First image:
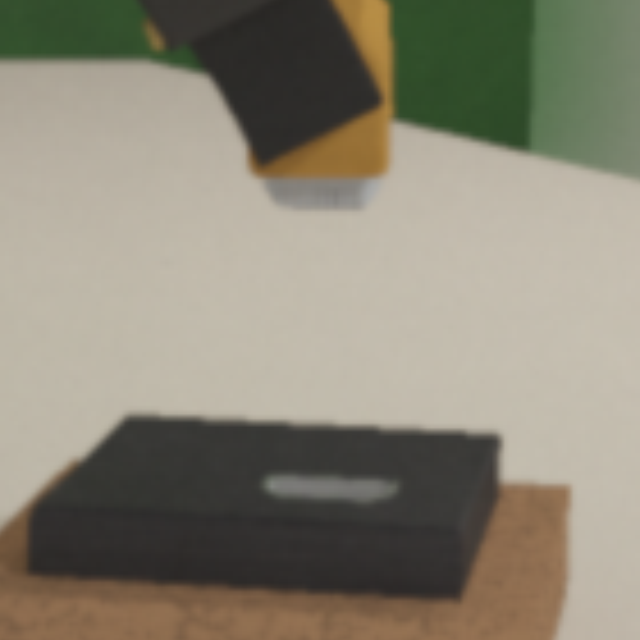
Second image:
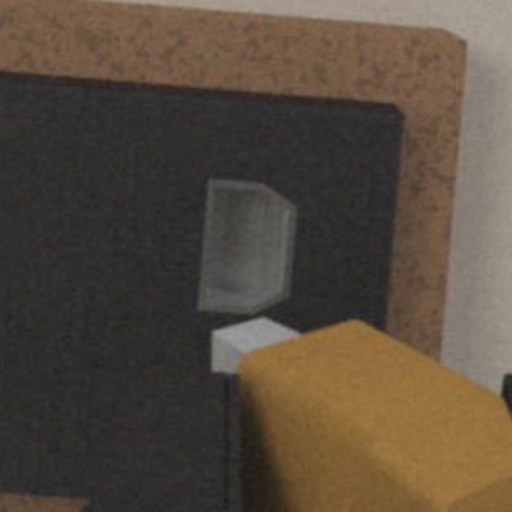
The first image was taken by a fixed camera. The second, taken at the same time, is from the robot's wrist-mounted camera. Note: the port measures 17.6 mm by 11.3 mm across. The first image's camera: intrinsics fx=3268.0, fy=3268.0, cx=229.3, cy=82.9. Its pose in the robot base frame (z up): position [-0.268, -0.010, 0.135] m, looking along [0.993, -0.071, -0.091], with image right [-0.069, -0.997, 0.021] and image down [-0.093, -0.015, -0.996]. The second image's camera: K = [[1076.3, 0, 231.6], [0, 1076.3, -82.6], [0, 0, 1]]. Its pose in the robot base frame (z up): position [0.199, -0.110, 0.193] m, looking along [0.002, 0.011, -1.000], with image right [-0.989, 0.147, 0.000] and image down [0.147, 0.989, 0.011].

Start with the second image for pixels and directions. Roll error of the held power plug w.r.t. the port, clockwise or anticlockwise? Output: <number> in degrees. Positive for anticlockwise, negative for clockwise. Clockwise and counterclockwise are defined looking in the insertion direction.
4.7

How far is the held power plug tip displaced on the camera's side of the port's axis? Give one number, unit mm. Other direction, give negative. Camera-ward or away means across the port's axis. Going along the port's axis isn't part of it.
-2

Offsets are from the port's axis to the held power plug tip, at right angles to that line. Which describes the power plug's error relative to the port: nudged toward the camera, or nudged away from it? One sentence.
It's nudged away from the camera.

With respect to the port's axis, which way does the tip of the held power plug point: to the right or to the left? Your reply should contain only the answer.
left

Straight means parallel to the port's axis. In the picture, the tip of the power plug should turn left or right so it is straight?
right

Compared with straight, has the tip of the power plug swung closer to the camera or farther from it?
closer

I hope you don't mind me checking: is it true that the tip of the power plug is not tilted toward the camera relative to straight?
No
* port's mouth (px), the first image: (328, 488)
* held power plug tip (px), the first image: (323, 185)
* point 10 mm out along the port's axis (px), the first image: (330, 421)
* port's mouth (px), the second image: (248, 248)
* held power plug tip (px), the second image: (253, 397)
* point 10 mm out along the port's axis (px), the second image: (249, 270)
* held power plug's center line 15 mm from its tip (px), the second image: (342, 460)
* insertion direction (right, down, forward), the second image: [0.00, -0.01, 1.00]
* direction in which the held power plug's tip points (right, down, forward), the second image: [-0.56, -0.04, 0.83]
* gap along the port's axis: 45 mm
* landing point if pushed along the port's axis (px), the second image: (247, 260)
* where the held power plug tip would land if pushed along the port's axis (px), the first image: (315, 487)
